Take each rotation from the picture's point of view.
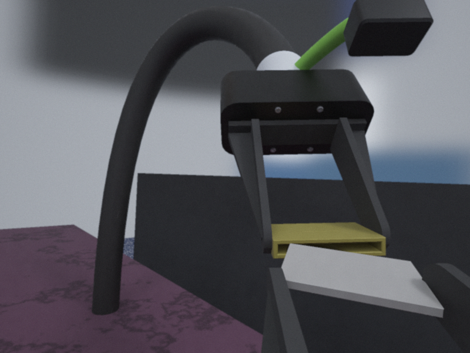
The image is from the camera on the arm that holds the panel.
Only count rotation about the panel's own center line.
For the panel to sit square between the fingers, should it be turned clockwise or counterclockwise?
counterclockwise

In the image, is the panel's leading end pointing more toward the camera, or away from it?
away
